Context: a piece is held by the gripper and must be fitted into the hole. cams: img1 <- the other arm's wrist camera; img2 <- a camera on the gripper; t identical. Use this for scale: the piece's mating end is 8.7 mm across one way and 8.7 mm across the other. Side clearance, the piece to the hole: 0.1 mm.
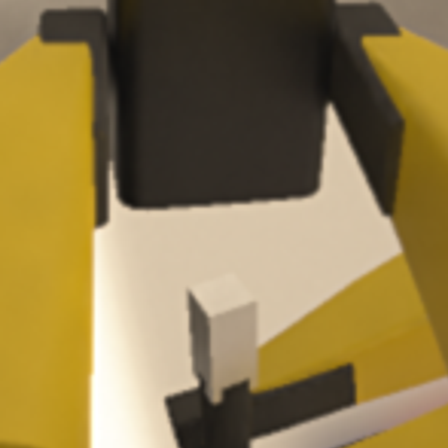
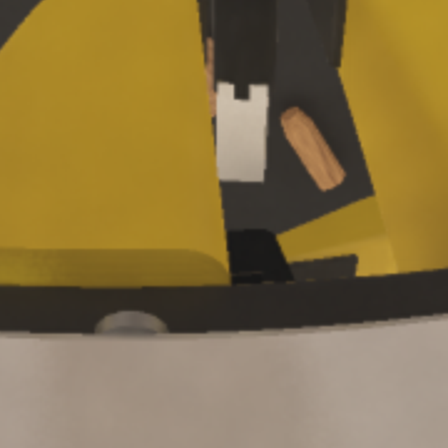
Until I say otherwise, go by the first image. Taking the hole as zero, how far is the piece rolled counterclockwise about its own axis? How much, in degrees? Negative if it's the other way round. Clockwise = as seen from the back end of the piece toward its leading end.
-16.0
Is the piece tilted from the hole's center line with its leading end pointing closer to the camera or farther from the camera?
Closer
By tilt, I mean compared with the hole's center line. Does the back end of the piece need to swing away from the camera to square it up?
No
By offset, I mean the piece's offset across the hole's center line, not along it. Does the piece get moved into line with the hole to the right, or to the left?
right
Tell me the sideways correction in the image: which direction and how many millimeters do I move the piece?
Right, 3.7 mm
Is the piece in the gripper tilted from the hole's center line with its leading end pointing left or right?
Left
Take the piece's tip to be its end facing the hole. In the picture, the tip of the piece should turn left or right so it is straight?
right
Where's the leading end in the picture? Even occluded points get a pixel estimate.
x=221, y=294
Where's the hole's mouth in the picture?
x=253, y=164
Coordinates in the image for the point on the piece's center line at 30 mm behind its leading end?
x=225, y=415
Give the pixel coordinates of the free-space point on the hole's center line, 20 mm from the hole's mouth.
x=246, y=270
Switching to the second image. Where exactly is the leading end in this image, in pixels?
x=241, y=168
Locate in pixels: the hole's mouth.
x=244, y=286
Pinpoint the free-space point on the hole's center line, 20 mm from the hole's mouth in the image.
x=249, y=202
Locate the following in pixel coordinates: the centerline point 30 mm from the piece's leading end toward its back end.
x=245, y=23
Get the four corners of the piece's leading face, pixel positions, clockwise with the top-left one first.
x=222, y=156, x=264, y=158, x=261, y=182, x=217, y=179
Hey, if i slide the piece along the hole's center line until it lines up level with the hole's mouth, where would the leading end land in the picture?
x=236, y=276
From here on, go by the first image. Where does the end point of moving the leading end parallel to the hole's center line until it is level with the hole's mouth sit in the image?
x=228, y=162
